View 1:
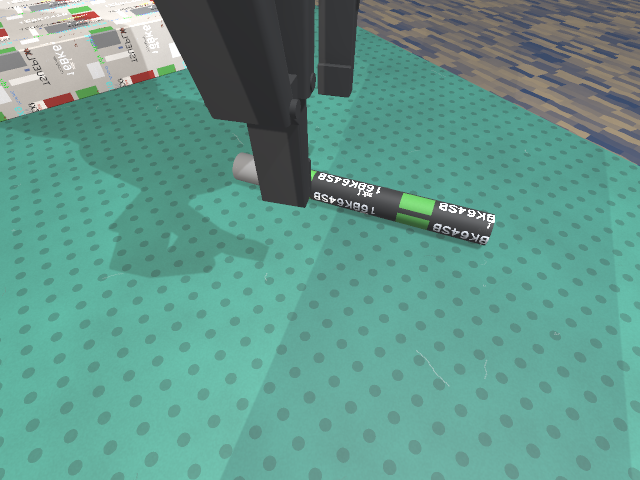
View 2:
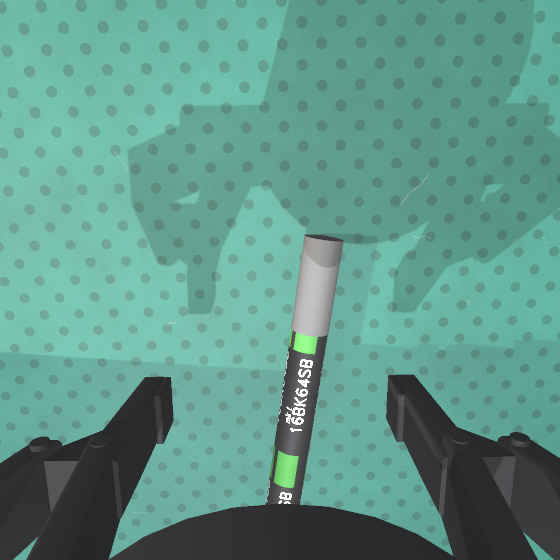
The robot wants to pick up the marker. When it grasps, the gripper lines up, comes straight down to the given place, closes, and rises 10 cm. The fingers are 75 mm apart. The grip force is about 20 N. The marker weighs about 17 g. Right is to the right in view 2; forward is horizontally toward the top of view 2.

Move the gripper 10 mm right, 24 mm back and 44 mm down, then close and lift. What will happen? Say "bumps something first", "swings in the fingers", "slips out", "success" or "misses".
success
